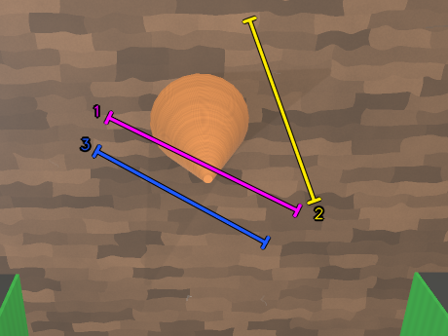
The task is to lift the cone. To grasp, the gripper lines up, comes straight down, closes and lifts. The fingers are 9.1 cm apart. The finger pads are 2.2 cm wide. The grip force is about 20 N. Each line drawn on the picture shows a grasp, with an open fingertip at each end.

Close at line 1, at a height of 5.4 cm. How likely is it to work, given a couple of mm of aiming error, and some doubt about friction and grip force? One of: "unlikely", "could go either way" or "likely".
likely
